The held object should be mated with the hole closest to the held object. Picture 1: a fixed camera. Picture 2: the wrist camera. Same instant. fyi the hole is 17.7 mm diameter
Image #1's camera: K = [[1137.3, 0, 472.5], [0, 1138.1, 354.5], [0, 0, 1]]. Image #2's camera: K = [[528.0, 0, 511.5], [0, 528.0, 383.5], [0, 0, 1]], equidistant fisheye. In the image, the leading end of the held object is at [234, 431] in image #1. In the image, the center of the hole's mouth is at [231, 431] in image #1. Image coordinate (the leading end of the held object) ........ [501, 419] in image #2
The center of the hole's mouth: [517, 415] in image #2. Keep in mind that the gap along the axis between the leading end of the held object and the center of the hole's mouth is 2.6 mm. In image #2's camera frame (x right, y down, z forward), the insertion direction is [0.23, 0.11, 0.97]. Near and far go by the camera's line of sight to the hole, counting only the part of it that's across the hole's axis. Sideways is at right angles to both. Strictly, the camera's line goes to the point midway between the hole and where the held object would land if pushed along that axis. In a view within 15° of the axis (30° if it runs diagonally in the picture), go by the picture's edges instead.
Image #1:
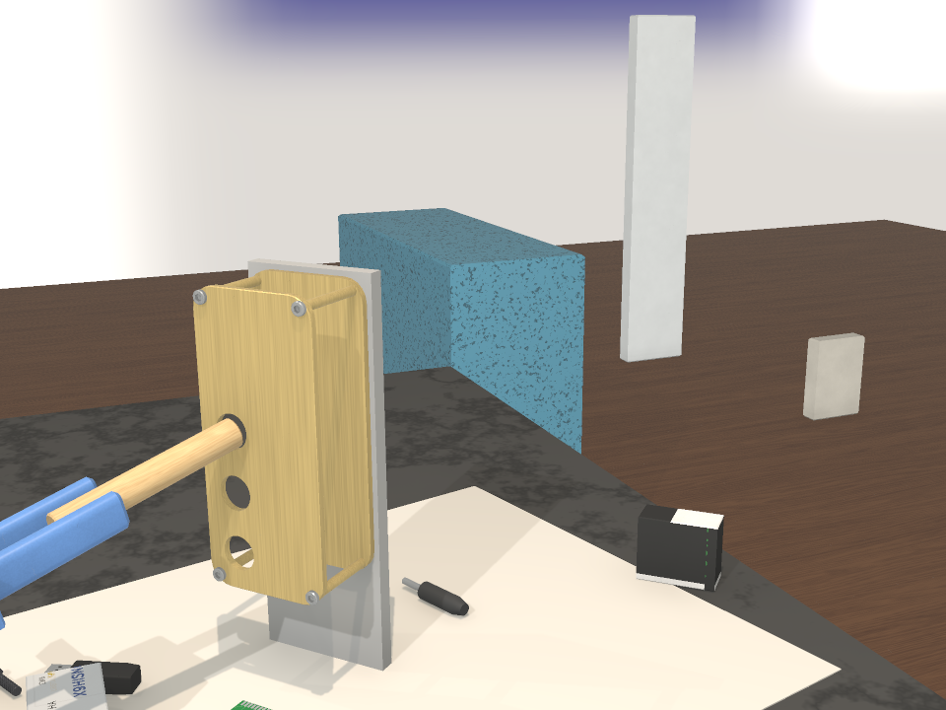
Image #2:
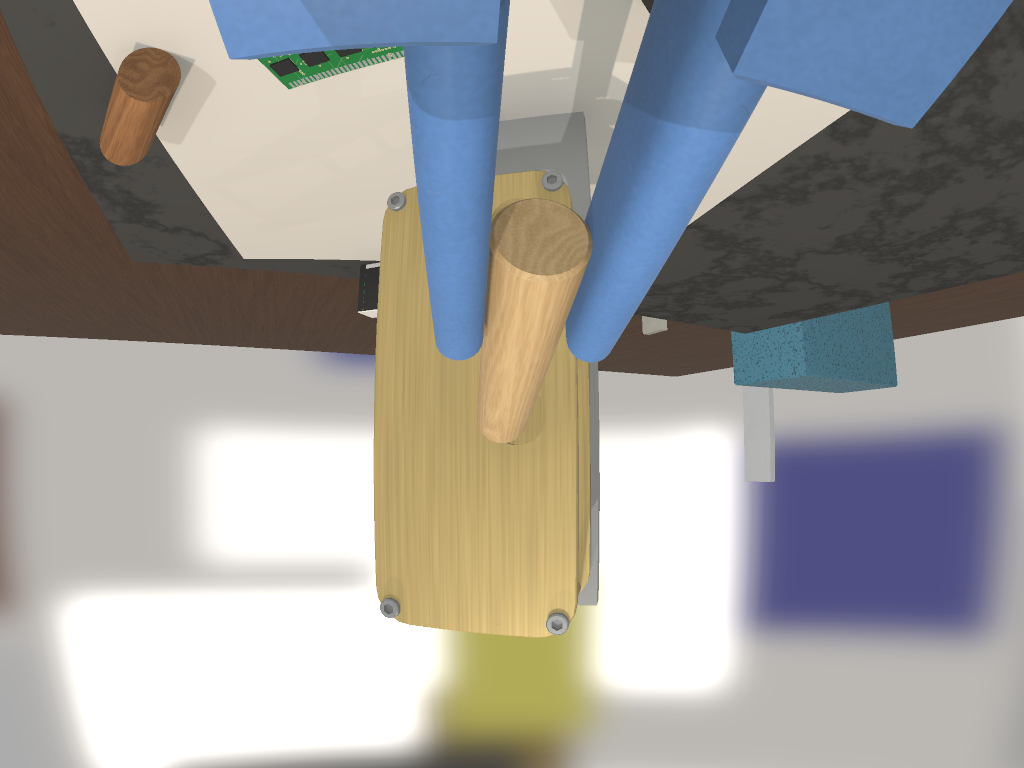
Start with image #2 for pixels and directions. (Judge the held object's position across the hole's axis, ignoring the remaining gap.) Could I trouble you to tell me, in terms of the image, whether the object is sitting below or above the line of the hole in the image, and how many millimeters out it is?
Below, 1 mm
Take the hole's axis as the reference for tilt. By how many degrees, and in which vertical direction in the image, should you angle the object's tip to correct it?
13° up
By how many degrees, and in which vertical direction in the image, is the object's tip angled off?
13° down
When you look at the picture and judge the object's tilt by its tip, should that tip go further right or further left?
The tip should go further right.
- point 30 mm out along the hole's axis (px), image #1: [187, 451]
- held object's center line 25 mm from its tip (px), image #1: [188, 456]
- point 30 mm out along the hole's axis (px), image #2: [489, 409]
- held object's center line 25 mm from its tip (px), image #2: [507, 392]
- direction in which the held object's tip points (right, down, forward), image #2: [-0.08, 0.34, 0.94]
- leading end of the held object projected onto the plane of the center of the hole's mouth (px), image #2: [503, 420]
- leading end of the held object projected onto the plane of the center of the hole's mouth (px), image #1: [237, 430]
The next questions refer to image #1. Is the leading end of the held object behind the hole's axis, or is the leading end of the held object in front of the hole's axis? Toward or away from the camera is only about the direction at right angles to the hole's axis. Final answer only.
in front
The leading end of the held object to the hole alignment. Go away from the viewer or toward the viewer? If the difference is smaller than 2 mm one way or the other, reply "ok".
away
